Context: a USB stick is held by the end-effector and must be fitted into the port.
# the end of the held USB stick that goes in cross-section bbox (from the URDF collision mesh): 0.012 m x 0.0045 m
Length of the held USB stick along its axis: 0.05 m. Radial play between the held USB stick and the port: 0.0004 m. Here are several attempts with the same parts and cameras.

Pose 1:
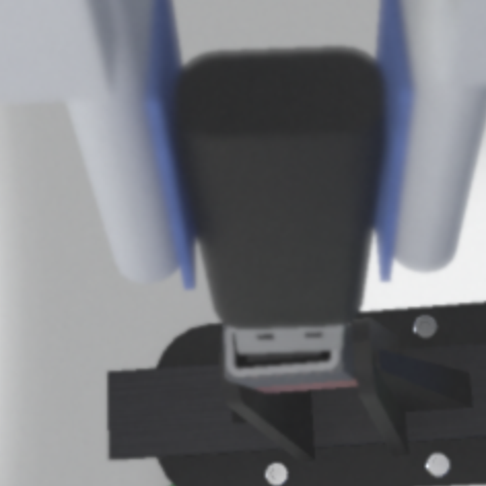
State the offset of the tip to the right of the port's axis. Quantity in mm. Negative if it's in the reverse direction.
3.3

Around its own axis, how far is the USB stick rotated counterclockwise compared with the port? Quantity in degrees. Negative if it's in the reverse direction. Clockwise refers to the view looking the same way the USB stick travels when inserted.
0

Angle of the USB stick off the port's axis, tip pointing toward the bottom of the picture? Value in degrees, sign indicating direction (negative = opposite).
12

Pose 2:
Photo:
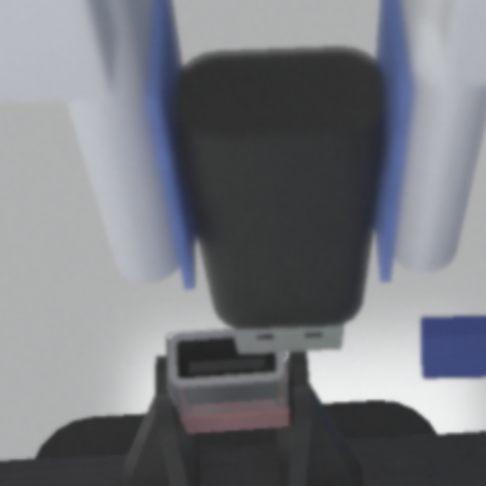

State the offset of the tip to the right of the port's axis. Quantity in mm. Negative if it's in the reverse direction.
7.9

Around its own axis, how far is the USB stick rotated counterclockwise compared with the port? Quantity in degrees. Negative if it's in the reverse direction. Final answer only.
-2

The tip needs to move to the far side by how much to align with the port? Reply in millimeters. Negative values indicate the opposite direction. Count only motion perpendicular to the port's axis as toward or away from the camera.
2.2

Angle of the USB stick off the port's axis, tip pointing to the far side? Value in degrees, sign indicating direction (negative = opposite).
0

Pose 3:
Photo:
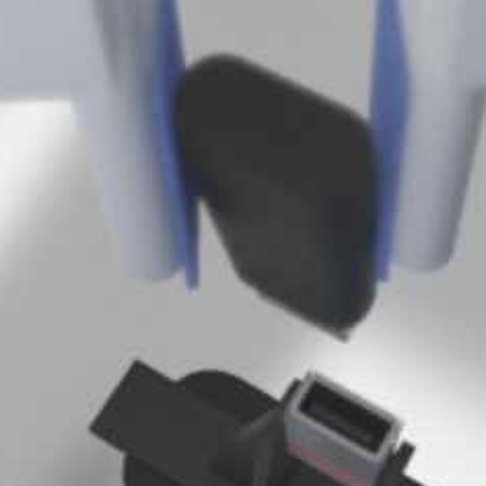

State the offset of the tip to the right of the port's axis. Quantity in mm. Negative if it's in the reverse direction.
-5.4

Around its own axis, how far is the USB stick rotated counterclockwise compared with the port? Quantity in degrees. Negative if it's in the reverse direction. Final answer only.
1

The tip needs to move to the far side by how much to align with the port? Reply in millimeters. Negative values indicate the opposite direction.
-6.0

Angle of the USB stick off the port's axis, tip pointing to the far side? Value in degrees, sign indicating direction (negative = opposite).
7

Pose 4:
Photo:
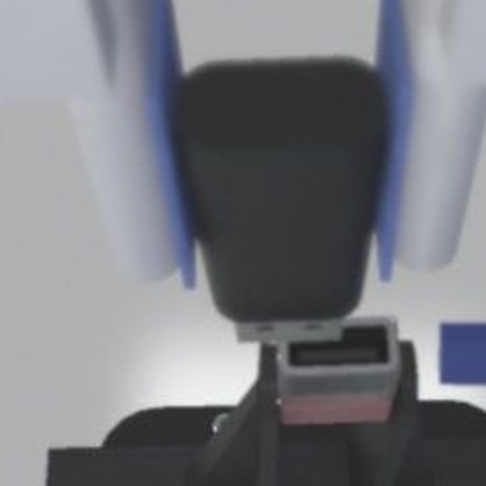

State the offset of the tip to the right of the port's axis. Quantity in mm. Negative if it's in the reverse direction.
-6.0

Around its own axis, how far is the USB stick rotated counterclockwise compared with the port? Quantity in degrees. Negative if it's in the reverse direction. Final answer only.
0

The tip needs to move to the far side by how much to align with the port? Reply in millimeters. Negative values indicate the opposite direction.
0.4

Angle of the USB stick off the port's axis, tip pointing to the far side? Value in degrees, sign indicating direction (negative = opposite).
3

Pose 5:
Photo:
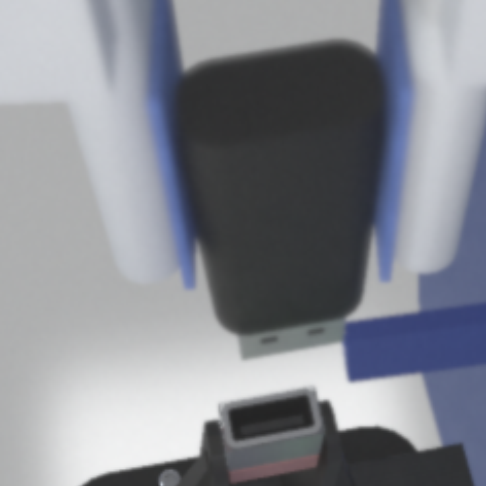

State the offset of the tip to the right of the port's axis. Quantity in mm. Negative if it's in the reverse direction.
1.6

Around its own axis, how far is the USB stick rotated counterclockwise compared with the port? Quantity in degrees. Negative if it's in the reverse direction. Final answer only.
-1

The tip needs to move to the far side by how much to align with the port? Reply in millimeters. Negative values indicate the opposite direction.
0.7

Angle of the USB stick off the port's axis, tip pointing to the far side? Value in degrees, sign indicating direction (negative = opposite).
1

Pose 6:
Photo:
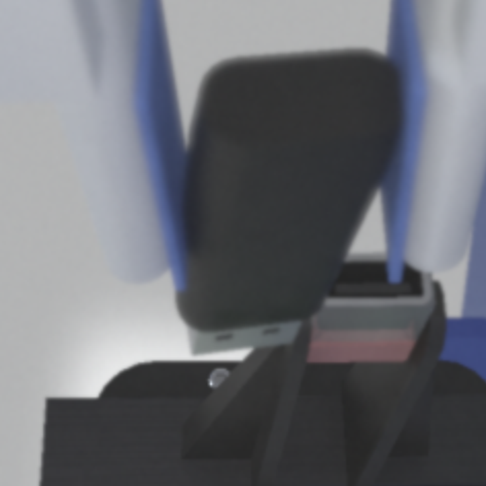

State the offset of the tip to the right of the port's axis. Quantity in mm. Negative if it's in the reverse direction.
-14.7

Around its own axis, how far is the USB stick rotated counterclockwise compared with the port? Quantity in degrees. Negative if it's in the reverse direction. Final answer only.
9

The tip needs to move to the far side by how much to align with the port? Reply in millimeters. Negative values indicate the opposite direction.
13.1

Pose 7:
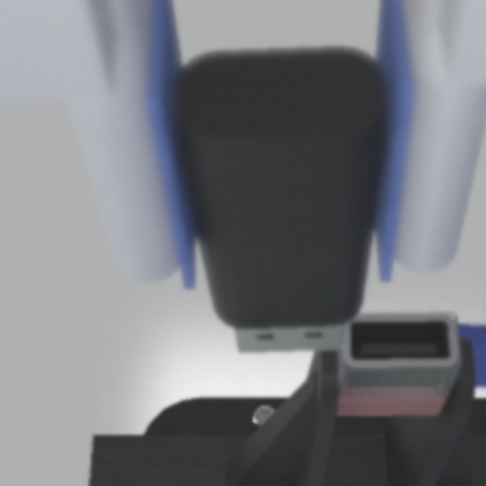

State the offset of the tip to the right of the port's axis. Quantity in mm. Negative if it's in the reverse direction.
-13.4

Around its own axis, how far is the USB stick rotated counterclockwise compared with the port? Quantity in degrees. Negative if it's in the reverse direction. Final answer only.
2

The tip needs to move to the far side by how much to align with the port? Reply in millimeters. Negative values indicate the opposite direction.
5.1

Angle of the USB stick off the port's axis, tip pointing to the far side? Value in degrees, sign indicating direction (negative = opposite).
0
